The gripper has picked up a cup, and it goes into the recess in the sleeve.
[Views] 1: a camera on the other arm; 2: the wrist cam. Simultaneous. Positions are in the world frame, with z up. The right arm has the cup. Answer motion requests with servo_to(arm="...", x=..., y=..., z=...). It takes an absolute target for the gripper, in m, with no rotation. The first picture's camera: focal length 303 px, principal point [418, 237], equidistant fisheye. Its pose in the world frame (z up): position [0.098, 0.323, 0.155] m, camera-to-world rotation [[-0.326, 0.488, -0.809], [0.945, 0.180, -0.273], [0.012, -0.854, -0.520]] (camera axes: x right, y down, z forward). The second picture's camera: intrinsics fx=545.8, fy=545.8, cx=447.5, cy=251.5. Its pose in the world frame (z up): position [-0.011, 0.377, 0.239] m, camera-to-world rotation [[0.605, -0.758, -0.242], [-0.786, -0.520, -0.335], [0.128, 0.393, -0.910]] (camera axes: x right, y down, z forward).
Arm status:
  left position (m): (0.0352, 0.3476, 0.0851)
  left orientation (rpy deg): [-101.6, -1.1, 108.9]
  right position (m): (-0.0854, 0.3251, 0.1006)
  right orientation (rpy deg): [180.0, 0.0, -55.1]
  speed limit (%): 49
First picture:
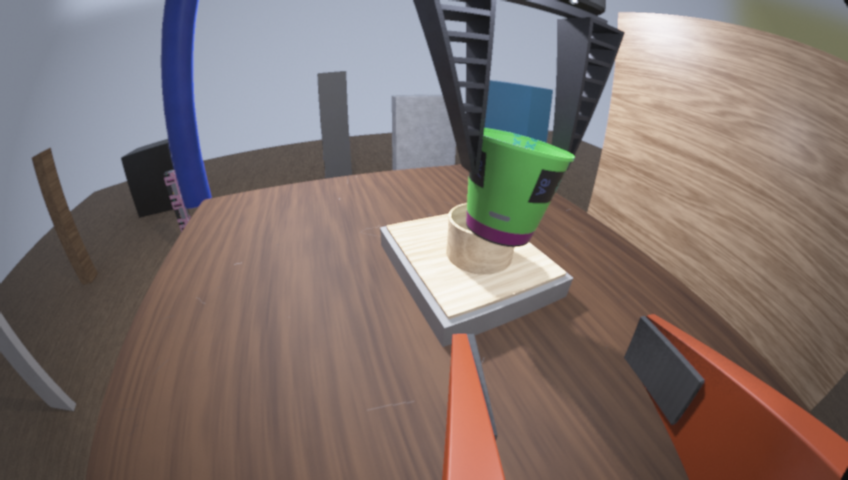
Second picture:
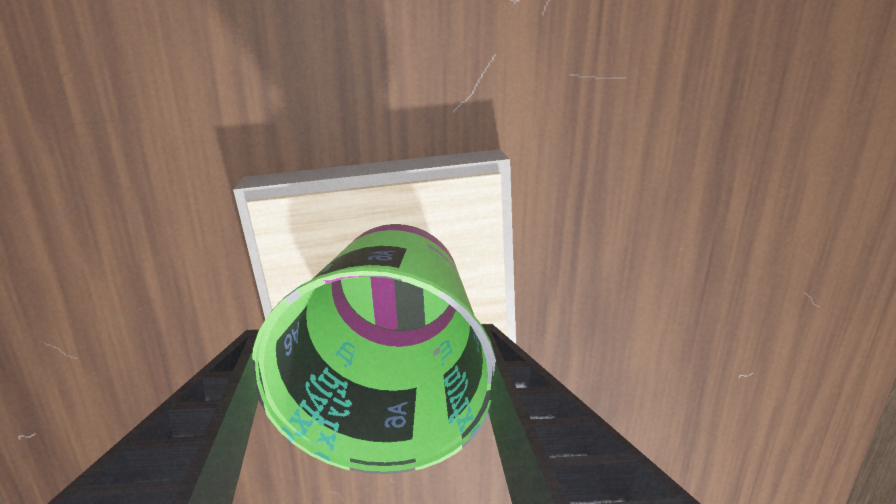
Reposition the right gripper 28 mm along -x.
servo_to(arm="right", x=-0.1134, y=0.3251, z=0.1006)
